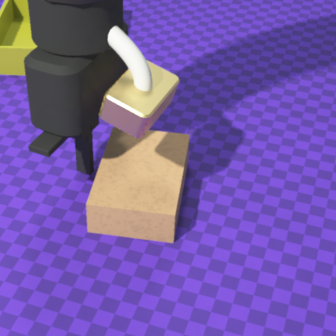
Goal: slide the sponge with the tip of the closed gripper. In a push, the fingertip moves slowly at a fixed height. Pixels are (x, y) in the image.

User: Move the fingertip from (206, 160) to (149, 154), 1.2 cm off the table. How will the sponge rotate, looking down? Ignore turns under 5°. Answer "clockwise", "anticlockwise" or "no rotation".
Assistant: anticlockwise
